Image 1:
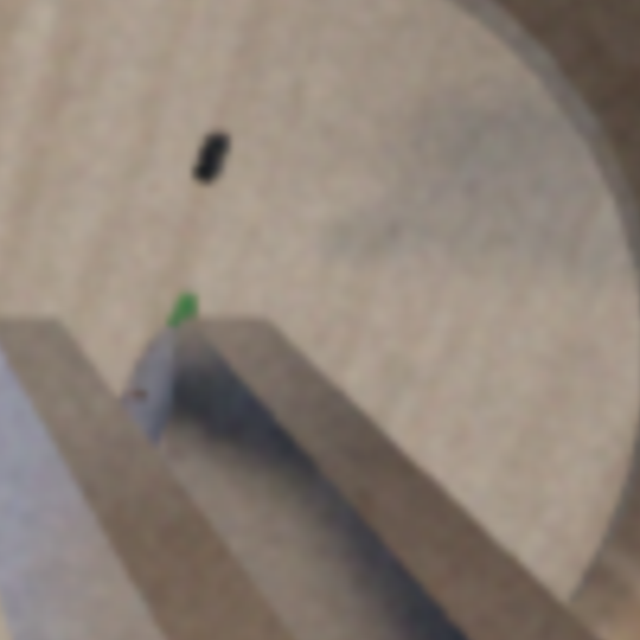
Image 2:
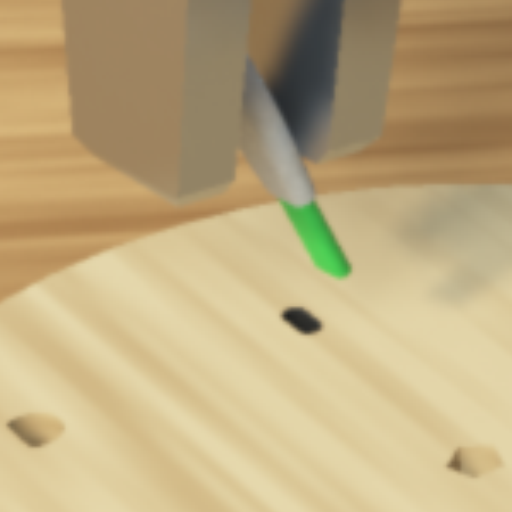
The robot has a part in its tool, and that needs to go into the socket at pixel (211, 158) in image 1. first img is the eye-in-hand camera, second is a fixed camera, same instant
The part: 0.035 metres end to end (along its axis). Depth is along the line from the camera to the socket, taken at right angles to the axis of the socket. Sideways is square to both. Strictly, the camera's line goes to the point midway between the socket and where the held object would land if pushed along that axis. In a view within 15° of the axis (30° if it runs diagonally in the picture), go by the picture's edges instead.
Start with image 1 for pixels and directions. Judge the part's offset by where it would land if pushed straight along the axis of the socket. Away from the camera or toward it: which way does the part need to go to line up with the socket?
toward
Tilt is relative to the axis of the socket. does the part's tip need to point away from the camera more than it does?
no
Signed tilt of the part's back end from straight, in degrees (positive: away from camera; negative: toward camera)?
-12°
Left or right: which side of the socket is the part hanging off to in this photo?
left
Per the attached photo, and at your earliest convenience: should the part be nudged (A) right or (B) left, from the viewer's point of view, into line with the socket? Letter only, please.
A
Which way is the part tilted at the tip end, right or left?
Right
